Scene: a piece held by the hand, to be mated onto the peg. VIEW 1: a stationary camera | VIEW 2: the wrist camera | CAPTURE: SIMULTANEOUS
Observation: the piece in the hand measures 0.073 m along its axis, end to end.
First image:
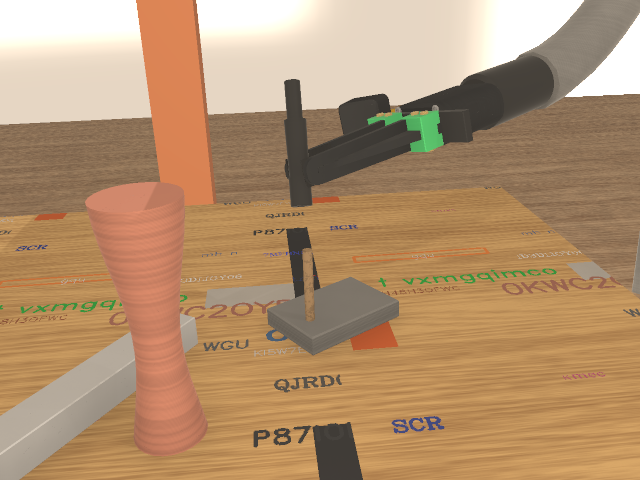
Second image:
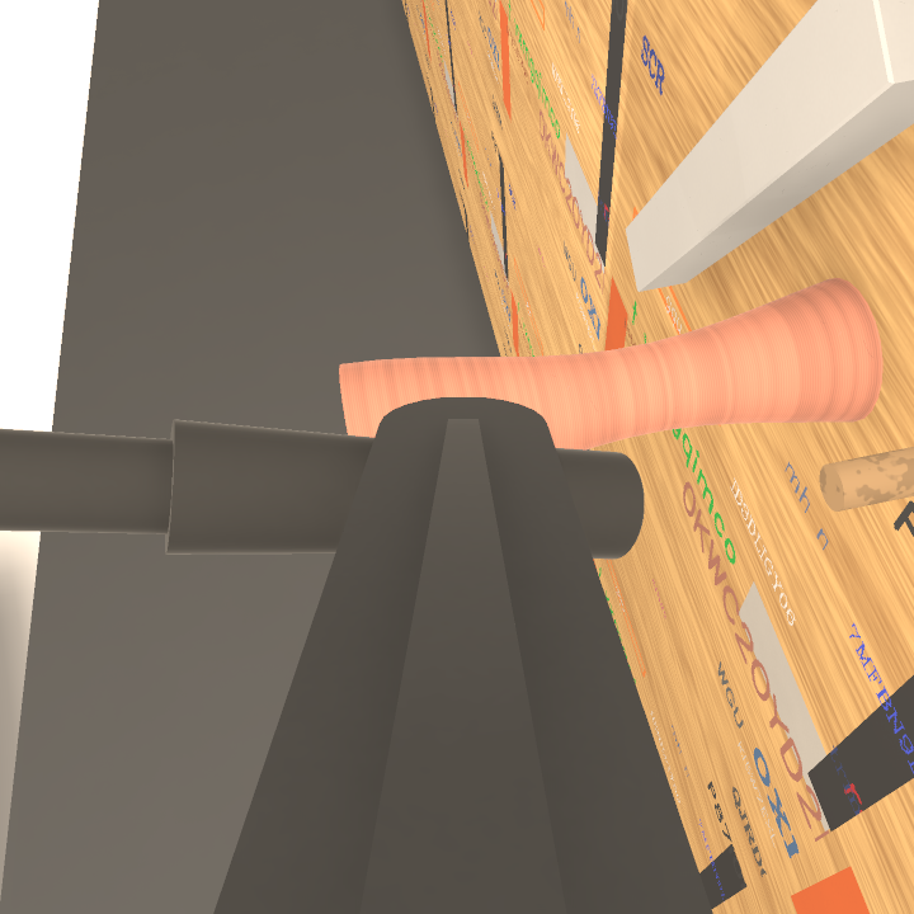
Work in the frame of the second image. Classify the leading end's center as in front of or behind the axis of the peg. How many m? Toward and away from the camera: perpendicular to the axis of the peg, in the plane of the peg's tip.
0.0016 m in front
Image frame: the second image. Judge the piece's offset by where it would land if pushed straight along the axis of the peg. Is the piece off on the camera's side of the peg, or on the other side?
the camera's side
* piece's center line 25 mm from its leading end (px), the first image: x=298, y=163
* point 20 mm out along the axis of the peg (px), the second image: x=673, y=519
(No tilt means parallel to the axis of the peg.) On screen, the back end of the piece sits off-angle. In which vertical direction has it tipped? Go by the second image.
Up
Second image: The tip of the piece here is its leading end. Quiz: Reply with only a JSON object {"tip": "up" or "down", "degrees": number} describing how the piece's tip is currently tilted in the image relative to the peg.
{"tip": "down", "degrees": 11}
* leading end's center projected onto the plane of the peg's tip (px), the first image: x=303, y=248
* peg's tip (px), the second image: x=831, y=487
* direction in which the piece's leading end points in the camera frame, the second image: [0.93, 0.05, 0.37]
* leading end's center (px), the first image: x=301, y=206
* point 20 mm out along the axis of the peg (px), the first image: x=305, y=218
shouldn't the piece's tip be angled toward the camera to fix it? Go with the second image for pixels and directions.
yes
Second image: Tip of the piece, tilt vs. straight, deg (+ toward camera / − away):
-21°
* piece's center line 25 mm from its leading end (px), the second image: x=417, y=497
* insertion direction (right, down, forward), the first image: [0.03, 0.92, 0.38]
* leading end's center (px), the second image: x=615, y=505
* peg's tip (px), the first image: x=307, y=250
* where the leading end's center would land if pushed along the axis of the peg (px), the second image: x=831, y=462
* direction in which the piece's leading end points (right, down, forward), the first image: [0.08, 1.00, -0.02]
